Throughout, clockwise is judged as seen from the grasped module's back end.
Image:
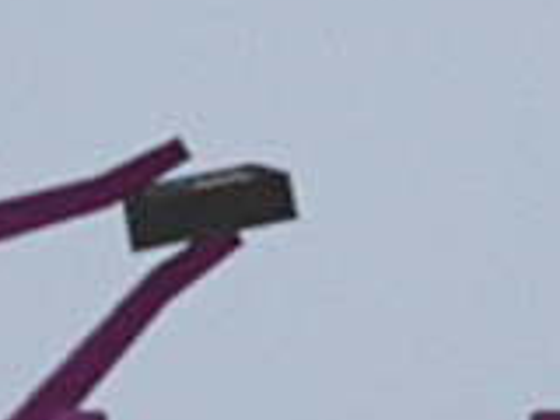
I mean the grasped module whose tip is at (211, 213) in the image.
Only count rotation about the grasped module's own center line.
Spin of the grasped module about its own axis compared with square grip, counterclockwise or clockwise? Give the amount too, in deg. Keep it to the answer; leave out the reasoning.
Counterclockwise, 21°
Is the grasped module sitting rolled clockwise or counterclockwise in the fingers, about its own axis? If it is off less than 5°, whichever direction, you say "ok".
Counterclockwise
